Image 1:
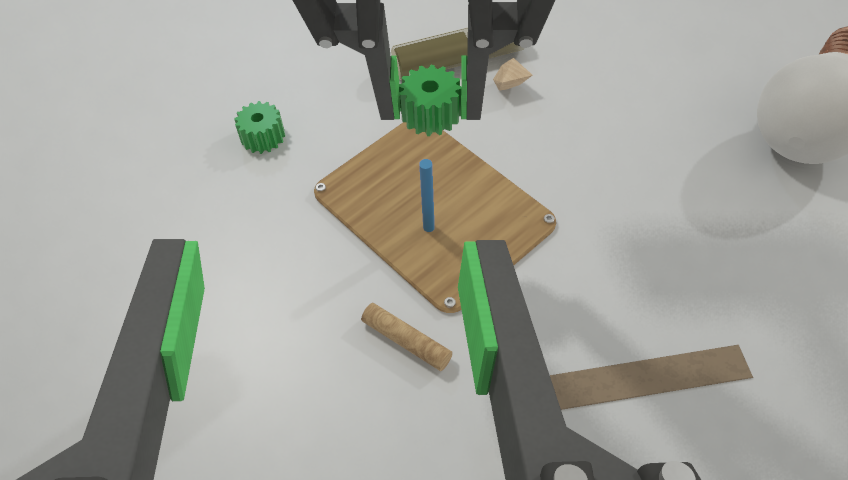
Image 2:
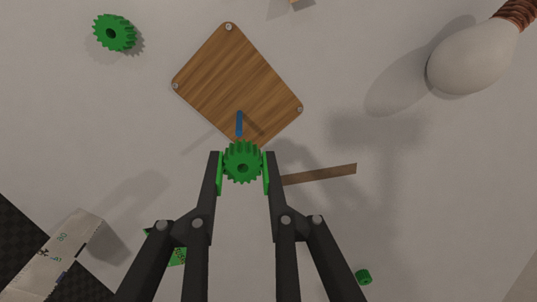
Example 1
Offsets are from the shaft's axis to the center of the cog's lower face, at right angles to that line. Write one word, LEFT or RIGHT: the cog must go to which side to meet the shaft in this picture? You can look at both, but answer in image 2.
LEFT
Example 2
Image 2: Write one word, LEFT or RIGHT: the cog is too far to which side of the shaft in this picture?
RIGHT
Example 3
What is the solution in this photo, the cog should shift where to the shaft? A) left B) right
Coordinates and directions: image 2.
A
